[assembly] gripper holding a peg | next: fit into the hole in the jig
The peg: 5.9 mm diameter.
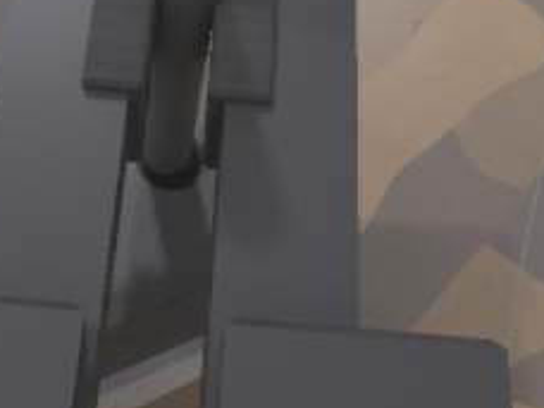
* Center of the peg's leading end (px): (167, 152)
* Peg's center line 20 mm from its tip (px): (178, 71)
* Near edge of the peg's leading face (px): (166, 174)
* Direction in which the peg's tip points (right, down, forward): [-0.09, 0.60, 0.79]
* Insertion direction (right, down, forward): [-0.04, 0.61, 0.79]
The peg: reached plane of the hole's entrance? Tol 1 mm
Yes
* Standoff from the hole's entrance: 0 mm
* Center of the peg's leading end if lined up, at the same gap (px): (172, 160)
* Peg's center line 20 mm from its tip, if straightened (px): (168, 70)
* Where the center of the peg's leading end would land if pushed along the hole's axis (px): (167, 153)
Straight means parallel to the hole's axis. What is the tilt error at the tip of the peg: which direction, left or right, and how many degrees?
Left, 3°
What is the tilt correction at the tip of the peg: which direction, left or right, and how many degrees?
Right, 3°
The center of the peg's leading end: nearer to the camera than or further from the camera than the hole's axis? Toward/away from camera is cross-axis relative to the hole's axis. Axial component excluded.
Further
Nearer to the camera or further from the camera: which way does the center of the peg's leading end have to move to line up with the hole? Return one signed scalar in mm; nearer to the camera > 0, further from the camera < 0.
+1
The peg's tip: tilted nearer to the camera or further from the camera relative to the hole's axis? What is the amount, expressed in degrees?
0°
